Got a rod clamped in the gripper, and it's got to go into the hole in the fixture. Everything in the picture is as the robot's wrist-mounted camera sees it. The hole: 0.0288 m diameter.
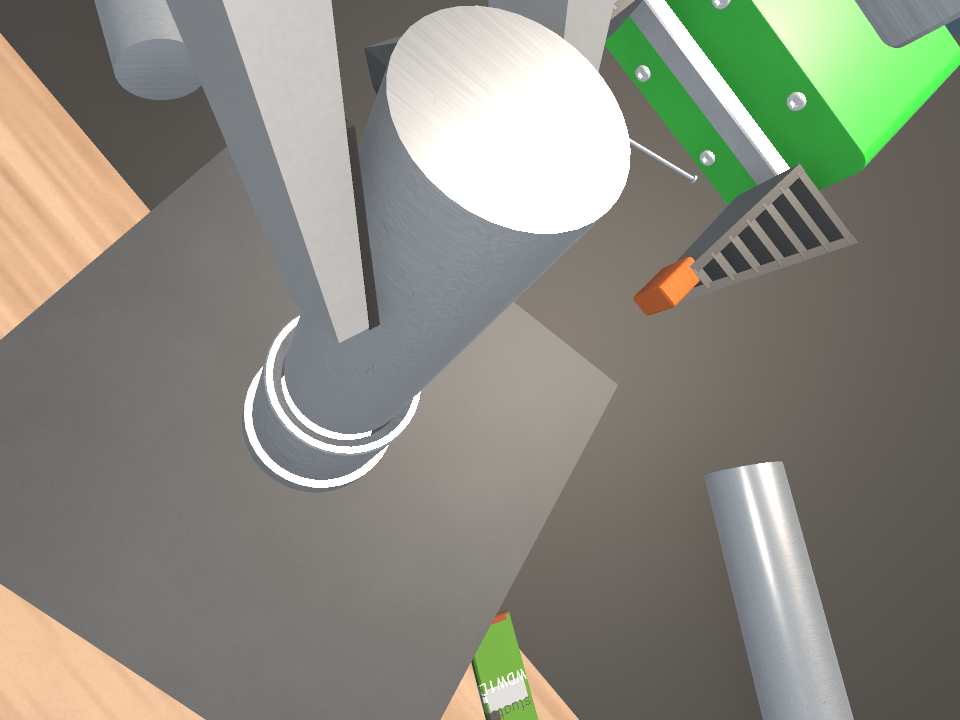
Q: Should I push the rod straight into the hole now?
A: Yes. It's lined up and straight, so slide it straight in.
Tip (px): [348, 372]
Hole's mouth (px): [346, 376]
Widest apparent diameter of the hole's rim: 126 px
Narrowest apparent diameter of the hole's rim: 117 px
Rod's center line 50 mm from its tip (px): [409, 278]
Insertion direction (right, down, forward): [-0.37, 0.32, 0.87]
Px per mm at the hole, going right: 4.4
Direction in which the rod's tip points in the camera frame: [-0.36, 0.31, 0.88]
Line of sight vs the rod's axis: 21°
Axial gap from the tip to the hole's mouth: 2.7 mm
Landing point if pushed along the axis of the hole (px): [346, 376]
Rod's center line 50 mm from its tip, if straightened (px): [412, 277]
